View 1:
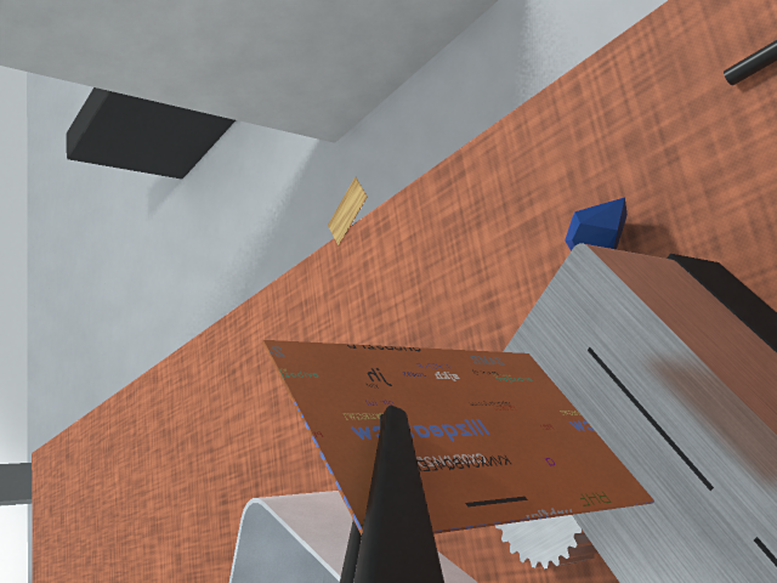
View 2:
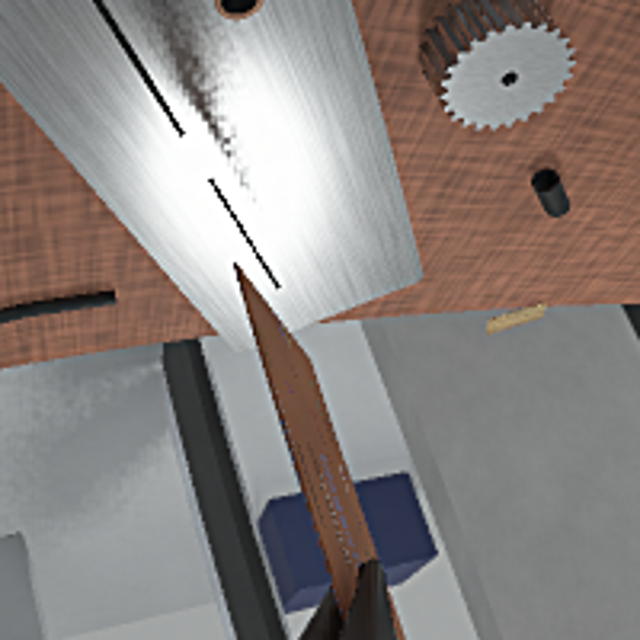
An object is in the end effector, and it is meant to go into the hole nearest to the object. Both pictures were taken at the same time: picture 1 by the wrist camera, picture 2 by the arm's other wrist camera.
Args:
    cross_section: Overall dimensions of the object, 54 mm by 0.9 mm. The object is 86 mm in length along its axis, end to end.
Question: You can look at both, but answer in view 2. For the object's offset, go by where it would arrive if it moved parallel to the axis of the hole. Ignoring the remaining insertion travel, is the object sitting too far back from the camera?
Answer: No.

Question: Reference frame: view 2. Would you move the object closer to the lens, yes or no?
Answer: No

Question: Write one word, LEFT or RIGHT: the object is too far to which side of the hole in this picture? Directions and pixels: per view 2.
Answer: RIGHT

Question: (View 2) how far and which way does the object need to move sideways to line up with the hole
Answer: 1 mm left

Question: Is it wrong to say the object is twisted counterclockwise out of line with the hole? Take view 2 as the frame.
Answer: No

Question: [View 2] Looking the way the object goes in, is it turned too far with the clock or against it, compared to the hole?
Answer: Against it
